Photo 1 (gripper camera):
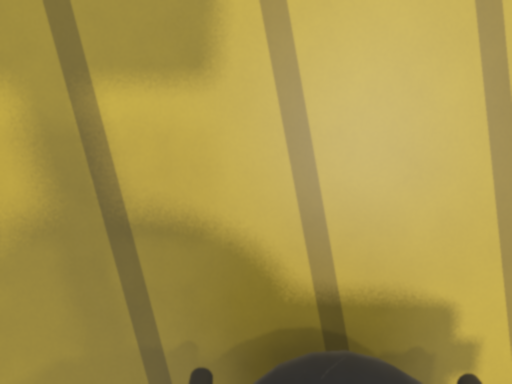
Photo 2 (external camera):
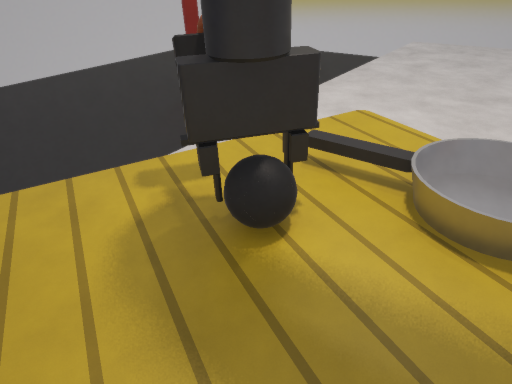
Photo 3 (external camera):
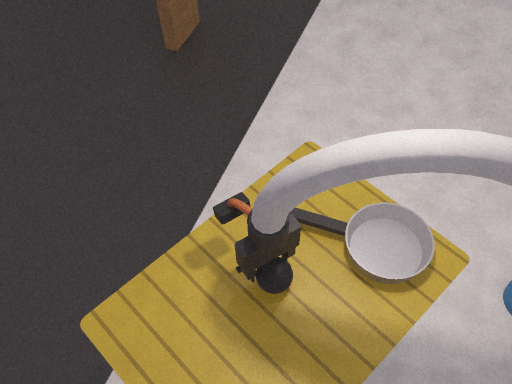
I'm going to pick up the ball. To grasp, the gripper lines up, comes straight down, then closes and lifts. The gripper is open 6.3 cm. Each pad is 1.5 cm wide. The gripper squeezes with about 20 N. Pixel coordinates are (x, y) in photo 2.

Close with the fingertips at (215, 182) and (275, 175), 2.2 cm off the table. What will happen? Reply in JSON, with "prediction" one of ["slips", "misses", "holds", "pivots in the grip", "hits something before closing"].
{"prediction": "misses"}
